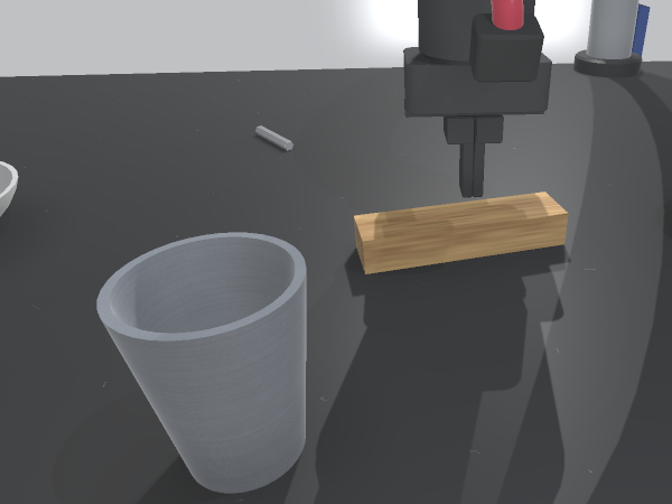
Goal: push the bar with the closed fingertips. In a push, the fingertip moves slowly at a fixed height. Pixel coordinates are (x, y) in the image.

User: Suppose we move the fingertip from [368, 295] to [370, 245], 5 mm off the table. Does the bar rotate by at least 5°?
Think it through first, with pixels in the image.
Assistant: In the image, it goes mostly up.
The center of mass is at [461, 230]. Projected to the push's height, it's at [461, 238].
The push's line passes left of the center of mass.
Pushing up, left of the center of mass, turns it clockwise.
Answer: Yes
